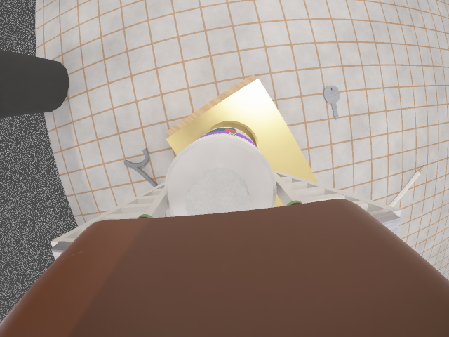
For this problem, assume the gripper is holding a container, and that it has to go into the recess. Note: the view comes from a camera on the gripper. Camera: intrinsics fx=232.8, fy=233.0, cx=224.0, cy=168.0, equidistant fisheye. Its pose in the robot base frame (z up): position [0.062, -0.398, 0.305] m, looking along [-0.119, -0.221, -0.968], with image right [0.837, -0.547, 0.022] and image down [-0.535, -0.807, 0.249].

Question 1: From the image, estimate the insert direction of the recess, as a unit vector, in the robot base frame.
[0.00, 0.00, -1.00]
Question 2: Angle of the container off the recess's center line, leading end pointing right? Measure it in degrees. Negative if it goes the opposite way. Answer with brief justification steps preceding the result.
Leading end at (225, 158)
50 mm back along its center line: (222, 175)
If it were straight, that would be at (228, 177)
The difference has a component of 5.3 px left
At about 1.83 px/mm, that's 5.3 / 1.83 = 2.9 mm
Its tail end leans asin(2.9 / 50) = 3° that way, so its leading end points right
Answer: 3
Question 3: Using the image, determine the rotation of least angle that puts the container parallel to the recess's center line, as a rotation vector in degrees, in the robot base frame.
[3, 2, 0]
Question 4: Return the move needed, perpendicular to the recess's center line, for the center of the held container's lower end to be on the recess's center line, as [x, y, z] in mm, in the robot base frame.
[3.9, -3.4, 0.0]
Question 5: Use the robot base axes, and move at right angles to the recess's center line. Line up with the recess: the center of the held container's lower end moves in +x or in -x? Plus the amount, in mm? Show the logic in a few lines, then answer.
Move right ≈ 5.1 mm, along [0.84, -0.55, 0.00]
Move down in the image ≈ 0.7 mm, along [-0.55, -0.84, 0.00]
x: 5.1 × 0.84 + 0.7 × -0.55 = 3.9 mm
Answer: +x, 3.9 mm
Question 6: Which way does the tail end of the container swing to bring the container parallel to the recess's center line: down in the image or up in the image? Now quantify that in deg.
down, 1 degree
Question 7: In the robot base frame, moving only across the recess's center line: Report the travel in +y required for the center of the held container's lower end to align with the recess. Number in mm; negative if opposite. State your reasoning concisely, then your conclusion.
Move right ≈ 5.1 mm, along [0.84, -0.55, 0.00]
Move down in the image ≈ 0.7 mm, along [-0.55, -0.84, 0.00]
y: 5.1 × -0.55 + 0.7 × -0.84 = -3.4 mm
Answer: -3.4
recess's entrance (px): (230, 150)
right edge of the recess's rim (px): (257, 150)
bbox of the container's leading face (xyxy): [196, 129, 254, 186]
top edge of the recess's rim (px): (230, 122)
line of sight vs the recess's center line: 10 degrees
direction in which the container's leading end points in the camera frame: [0.04, -0.22, 0.97]
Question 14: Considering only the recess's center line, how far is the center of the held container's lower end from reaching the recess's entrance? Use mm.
Unclear from nearly end-on: about 32 to 55 mm. A side view would help.
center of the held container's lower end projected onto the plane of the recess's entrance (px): (224, 149)
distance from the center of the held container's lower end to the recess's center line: 5.1 mm
